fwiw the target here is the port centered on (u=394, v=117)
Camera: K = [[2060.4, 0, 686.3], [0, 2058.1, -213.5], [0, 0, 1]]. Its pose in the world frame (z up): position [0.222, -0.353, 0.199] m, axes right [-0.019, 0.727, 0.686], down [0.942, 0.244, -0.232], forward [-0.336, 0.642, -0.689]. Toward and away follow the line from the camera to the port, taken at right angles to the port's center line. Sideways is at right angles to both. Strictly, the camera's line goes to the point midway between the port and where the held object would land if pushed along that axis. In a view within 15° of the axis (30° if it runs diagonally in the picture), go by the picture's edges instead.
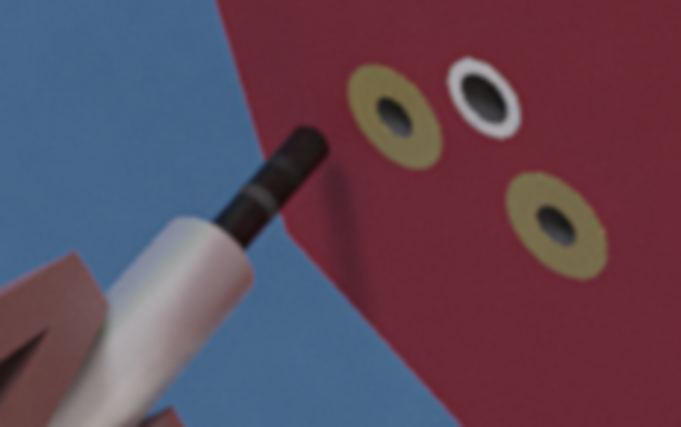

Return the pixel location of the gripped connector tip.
[315, 137]
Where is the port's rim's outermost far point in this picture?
[384, 125]
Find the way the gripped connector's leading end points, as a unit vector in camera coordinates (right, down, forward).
[0.43, -0.51, 0.75]
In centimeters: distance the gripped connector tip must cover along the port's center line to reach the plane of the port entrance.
0.14 cm
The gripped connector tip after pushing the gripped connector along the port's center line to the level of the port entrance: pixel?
[327, 127]
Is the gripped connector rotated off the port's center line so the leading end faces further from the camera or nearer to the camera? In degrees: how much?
4° further
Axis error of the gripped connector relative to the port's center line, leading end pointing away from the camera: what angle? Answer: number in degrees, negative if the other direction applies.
4
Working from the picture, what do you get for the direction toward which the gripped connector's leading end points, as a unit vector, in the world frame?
[-0.74, 0.66, -0.10]
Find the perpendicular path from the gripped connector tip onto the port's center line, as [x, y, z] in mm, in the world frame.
[0.2, 0.2, 8.9]
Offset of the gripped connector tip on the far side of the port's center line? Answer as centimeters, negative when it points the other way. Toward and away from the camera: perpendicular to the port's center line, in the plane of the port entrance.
0.85
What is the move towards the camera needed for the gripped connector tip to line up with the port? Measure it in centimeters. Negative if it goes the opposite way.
0.85
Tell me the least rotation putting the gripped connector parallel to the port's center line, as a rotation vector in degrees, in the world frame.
[4, 4, -7]
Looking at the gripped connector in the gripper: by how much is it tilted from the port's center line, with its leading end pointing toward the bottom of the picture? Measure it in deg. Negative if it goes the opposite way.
-8
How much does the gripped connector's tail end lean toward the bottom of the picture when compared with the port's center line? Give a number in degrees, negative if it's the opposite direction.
8
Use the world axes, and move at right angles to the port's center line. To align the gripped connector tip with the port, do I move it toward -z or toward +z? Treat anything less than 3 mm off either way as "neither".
+z
